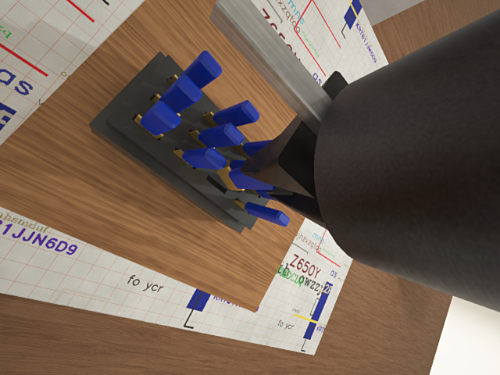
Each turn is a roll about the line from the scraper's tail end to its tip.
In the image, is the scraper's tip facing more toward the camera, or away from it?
away
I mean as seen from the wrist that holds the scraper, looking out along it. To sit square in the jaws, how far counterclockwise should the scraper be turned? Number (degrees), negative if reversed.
17.1
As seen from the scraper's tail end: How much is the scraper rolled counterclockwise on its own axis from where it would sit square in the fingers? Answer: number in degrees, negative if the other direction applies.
-17.1
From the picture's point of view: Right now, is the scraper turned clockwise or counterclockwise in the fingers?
clockwise
